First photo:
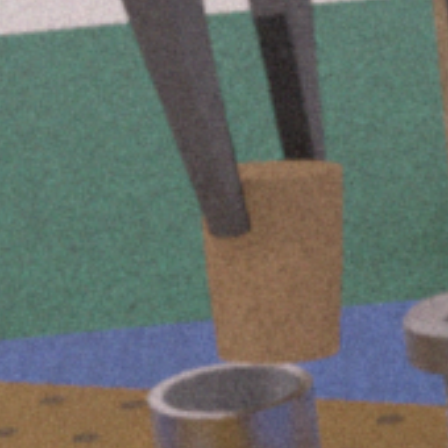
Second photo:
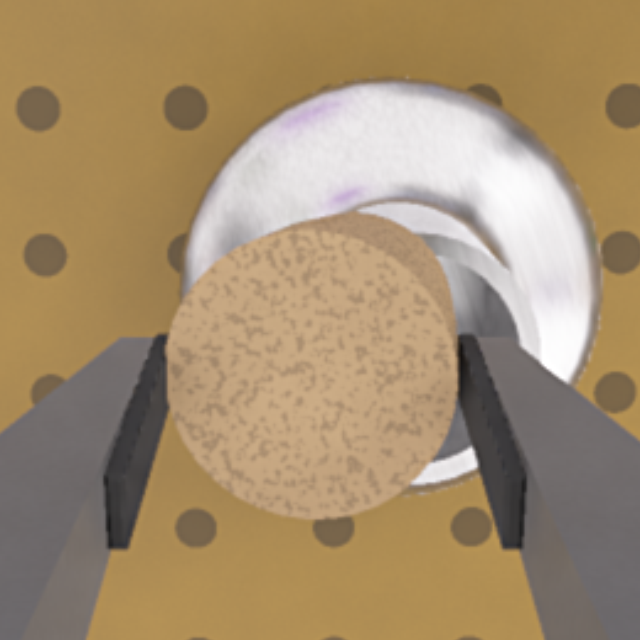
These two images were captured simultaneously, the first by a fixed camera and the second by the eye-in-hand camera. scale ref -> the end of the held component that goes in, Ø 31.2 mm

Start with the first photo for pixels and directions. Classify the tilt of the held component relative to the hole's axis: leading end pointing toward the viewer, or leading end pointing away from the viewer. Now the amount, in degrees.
7° toward
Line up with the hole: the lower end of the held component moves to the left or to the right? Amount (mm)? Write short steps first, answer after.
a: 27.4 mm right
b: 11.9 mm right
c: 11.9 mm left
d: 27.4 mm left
Leading end at (278, 353), hole at (230, 388)
Gap along the axis ≈ 6.0 mm
Pushed straight in, it lands at (281, 377)
Its miss has a component of 52.1 px to the right
Scale that way ≈ 4.36 px/mm
Offset = 52.1 / 4.36 = 11.9 mm
Answer: c
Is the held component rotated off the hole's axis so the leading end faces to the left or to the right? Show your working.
Leading end at (278, 353)
30 mm back along its center line: (272, 224)
If it were straight, that would be at (264, 228)
The difference has a component of 9.2 px to the right
At about 4.39 px/mm, that's 9.2 / 4.39 = 2.1 mm
Its tail end leans asin(2.1 / 30) = 4° that way, so its leading end points to the left
Answer: left
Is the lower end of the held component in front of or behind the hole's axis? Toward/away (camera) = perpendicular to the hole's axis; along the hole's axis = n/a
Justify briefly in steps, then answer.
The first photo: leading end at (278, 353), hole at (230, 388)
The second photo: leading end at (354, 310), hole at (413, 360)
Let g be the gap along the axis, d the offset away from the first photo's camera, and s the offset to the right in the first photo
s ≈ 12.0 mm
In the first photo it looks 6.8 mm out along the axis: 0.95 g + 0.32 d = 6.8
In the second photo it looks -5.7 mm across the axis (right is positive): -0.98 d - 0.18 s = -5.7
Solving: g = 5.9 mm, d = 3.6 mm
Answer: behind
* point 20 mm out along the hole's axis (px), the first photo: (220, 306)
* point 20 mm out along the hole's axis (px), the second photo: (424, 392)
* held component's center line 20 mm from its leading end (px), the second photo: (335, 338)
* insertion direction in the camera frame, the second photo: [0.00, -0.21, 0.98]
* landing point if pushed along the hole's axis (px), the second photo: (352, 303)
